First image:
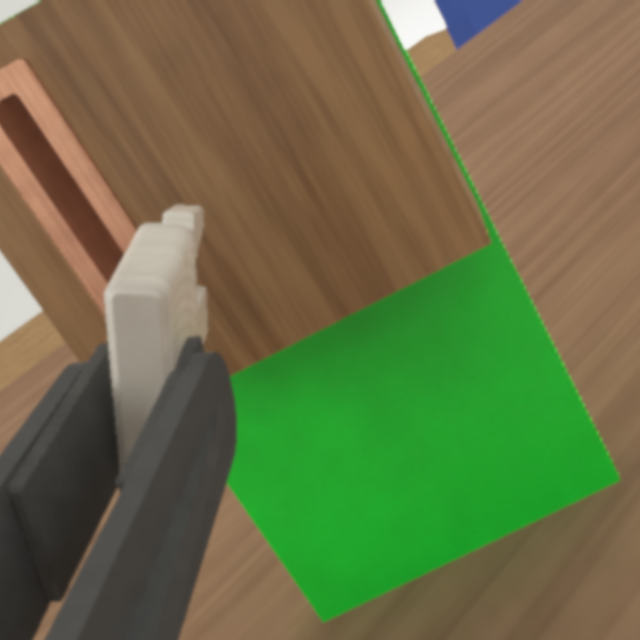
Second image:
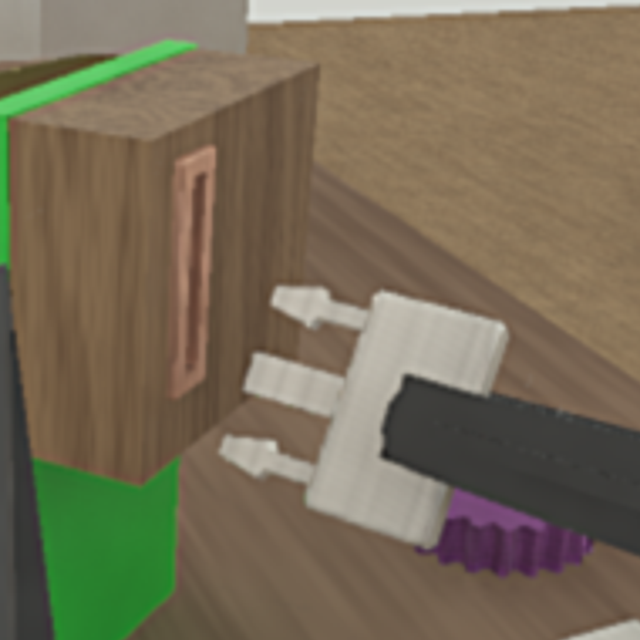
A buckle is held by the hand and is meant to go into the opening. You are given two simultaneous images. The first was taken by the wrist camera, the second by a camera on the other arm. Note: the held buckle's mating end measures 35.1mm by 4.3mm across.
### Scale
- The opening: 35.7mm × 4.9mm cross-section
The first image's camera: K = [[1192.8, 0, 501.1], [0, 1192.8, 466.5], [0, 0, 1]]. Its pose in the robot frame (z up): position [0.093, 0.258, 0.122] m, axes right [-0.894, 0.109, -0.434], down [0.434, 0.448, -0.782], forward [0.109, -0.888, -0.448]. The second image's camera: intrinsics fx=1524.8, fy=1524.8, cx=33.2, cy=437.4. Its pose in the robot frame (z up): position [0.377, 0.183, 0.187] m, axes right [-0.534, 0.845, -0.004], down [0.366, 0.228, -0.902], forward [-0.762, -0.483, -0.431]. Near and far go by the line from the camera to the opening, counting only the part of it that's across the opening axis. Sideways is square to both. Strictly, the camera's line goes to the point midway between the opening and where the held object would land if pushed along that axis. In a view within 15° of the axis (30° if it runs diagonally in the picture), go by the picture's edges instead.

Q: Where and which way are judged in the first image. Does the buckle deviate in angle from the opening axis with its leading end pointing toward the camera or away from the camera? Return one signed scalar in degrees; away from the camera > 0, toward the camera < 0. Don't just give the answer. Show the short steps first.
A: Leading end at (193, 306)
20 mm back along its center line: (172, 363)
If it were straight, that would be at (175, 354)
The difference has a component of 9.9 px away from the camera
At about 6.75 px/mm, that's 9.9 / 6.75 = 1.5 mm
Its rear end leans asin(1.5 / 20) = 4° that way, so its leading end points toward the camera
So: -4

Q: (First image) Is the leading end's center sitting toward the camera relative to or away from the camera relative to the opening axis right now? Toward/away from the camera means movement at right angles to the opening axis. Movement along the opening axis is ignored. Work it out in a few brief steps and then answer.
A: The first image: leading end at (193, 306), opening at (75, 208)
The second image: leading end at (252, 372), opening at (195, 276)
Let g be the gap along the axis, d the offset away from the first image's camera, and s the offset to the right in the first image
s ≈ 21.5 mm
In the first image it looks 0.7 mm out along the axis: 0.33 g + 0.93 d - 0.16 s = 0.7
In the second image it looks 13.4 mm out along the axis: 0.91 g - 0.26 d + 0.32 s = 13.4
Solving: g = 7.7 mm, d = 1.7 mm
So: away

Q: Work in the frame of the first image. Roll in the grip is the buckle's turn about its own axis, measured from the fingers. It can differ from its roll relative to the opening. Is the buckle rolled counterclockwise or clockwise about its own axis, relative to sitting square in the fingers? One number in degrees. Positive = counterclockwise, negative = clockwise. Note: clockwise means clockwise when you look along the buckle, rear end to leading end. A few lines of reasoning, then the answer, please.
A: Across its leading end, its midline runs from (178, 306) to (207, 307)
Square in the fingers, that would run from (178, 308) to (207, 305)
So it's rolled about 9° clockwise
So: -9

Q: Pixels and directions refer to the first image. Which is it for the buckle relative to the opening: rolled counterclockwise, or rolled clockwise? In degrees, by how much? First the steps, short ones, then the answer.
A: Across its leading end, its midline runs from (178, 306) to (207, 307)
Matched to the opening, that would run from (180, 312) to (205, 300)
So it's rolled about 30° clockwise
So: clockwise, 30°
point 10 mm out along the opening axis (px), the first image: (60, 226)
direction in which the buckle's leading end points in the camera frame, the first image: [-0.08, -0.51, 0.86]
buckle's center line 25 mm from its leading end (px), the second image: (382, 412)
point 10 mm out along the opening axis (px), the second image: (249, 286)
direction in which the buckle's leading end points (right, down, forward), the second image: [-0.81, -0.29, 0.51]
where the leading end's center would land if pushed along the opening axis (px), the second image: (214, 363)
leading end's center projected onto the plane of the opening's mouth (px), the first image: (198, 290)

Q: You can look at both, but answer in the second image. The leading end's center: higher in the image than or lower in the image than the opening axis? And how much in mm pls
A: lower, 14.4 mm

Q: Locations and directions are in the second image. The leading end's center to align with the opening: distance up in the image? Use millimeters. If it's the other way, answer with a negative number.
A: +14.4
